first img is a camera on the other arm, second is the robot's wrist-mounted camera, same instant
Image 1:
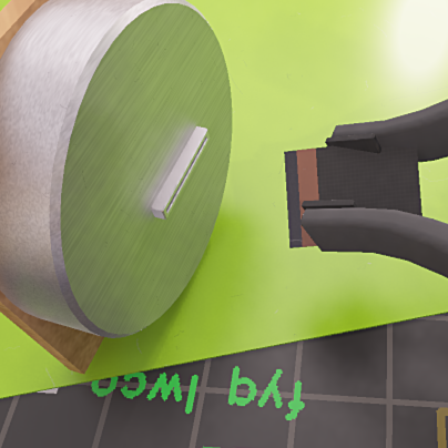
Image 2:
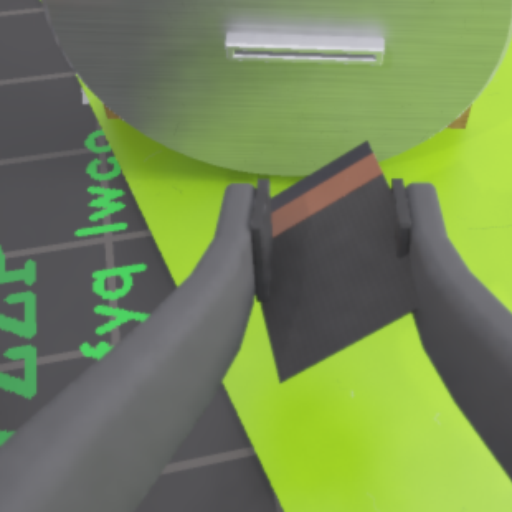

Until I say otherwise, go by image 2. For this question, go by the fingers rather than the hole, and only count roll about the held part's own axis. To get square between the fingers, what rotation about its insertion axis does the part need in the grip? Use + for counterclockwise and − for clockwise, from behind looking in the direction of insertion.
-28°
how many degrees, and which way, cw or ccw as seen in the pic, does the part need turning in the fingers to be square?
28° cw
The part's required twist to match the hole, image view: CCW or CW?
CW
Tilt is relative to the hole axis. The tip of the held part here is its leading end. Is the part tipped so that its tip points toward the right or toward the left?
Its tip points toward the left.
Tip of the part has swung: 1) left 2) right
1
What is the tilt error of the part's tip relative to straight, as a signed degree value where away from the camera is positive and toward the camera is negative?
+11°
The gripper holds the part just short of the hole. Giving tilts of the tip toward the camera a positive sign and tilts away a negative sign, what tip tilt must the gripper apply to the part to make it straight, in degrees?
+11°
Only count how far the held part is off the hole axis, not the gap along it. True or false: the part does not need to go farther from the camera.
True
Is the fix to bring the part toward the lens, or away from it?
Toward the lens, 2.5 mm.
